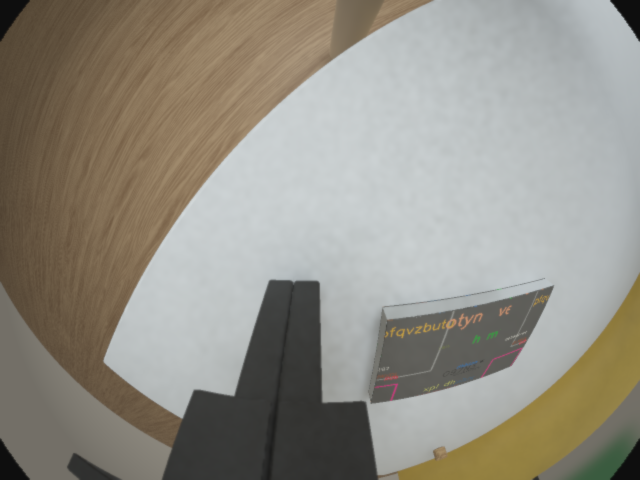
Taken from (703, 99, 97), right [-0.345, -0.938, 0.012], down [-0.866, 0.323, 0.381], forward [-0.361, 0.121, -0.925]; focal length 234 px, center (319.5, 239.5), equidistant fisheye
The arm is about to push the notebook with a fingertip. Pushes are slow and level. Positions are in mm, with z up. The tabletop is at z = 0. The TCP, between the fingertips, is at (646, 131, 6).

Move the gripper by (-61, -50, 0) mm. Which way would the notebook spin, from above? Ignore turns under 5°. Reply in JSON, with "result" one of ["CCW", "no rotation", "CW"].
{"result": "no rotation"}
